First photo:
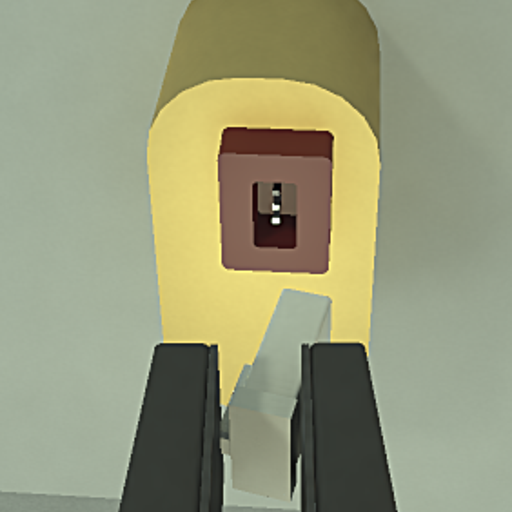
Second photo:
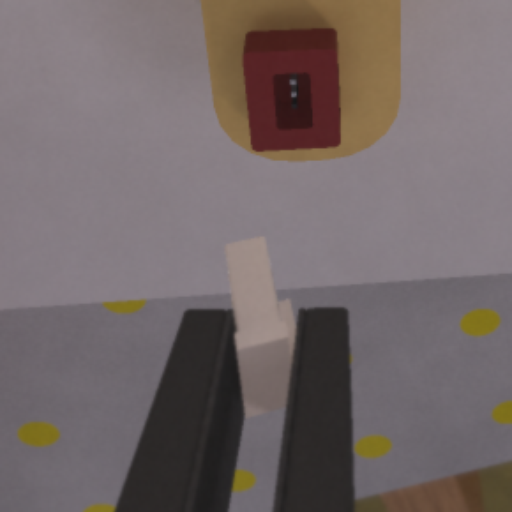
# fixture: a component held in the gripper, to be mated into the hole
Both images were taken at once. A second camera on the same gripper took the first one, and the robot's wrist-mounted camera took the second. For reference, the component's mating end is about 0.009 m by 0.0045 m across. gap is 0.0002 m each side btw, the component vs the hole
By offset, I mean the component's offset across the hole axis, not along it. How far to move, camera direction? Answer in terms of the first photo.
6.1 mm away from the camera.
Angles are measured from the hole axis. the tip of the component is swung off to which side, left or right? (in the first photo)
right
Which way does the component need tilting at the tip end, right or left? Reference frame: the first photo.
Left
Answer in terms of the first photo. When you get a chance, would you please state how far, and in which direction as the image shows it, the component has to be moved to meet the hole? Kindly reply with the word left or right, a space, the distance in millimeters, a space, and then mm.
left 4.2 mm
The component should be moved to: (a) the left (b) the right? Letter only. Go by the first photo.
a
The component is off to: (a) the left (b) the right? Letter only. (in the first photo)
b
